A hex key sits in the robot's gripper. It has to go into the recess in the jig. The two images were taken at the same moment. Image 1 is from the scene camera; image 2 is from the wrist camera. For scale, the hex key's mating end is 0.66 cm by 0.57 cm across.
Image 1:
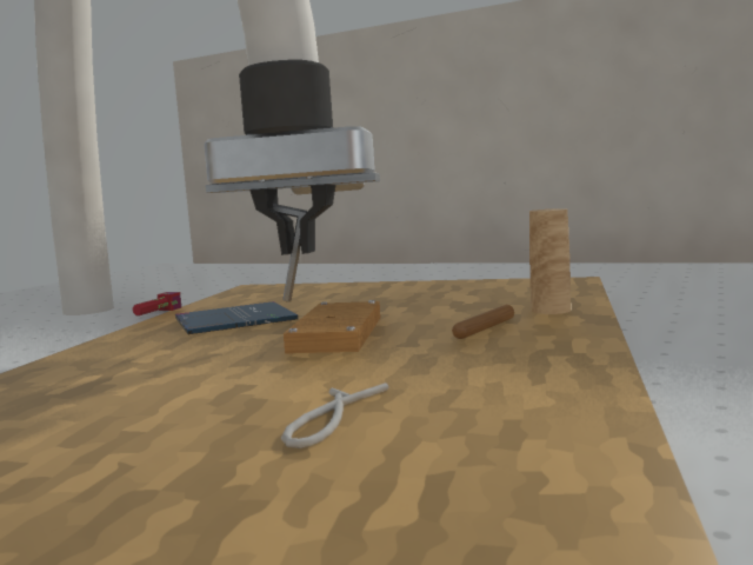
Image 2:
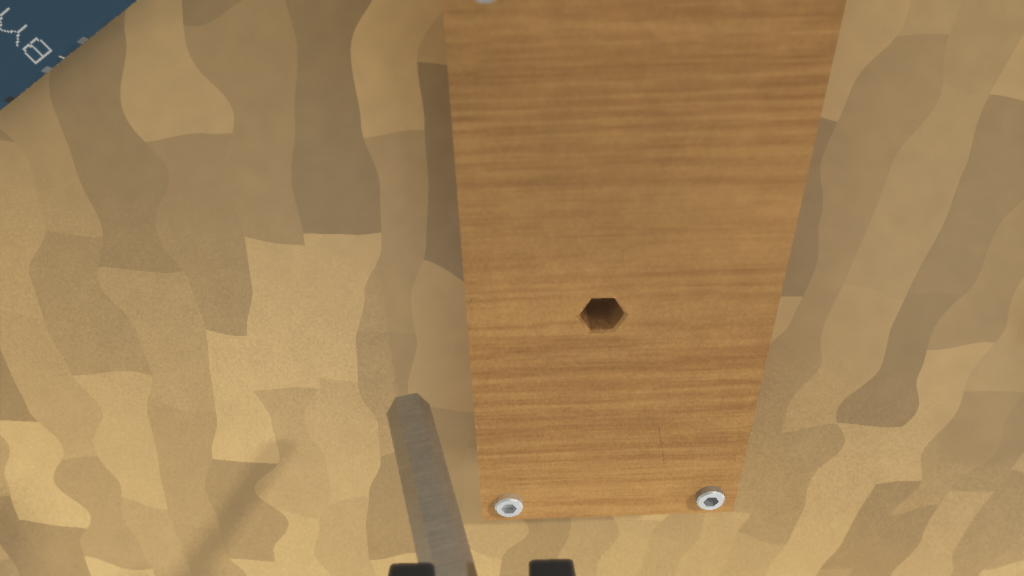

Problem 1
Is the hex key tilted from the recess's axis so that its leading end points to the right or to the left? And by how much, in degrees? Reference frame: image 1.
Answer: 14° left

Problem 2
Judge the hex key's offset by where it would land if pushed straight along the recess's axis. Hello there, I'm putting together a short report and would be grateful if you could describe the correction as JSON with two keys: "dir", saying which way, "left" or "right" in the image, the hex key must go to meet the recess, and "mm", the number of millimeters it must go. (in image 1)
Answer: {"dir": "right", "mm": 32}

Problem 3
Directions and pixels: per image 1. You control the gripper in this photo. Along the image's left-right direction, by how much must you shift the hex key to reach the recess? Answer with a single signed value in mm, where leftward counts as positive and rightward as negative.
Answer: -32 mm

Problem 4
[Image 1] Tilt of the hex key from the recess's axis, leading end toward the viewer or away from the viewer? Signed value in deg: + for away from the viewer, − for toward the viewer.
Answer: 3

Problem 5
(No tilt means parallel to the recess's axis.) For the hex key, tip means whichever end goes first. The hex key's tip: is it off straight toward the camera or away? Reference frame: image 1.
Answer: Away, by 3°.

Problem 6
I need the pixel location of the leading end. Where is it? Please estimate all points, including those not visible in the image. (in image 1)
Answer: (286, 301)

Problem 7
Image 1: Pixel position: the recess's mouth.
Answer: (330, 316)

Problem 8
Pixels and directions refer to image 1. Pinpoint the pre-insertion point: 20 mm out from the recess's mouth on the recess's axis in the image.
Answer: (328, 290)

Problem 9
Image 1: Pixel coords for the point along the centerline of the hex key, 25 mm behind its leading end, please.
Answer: (292, 268)

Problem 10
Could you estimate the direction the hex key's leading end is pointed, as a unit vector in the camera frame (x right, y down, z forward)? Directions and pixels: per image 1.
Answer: [-0.19, 0.97, 0.17]

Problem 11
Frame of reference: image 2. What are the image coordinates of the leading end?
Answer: (407, 407)

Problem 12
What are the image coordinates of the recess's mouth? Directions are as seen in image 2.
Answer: (602, 315)

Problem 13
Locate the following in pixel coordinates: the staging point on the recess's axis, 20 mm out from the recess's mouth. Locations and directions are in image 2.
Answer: (619, 401)

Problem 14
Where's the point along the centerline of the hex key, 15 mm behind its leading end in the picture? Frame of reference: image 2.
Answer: (425, 480)

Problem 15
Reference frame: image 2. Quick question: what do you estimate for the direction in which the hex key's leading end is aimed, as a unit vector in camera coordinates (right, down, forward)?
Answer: [-0.27, -0.55, 0.79]

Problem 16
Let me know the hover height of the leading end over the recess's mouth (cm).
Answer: 1.4

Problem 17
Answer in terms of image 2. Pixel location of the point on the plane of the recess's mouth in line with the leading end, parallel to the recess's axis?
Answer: (415, 347)

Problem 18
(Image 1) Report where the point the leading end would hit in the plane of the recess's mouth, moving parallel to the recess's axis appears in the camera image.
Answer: (288, 319)

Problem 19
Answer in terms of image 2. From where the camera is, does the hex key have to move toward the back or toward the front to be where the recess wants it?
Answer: front

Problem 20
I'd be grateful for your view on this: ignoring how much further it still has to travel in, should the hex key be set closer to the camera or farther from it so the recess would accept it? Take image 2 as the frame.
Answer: closer
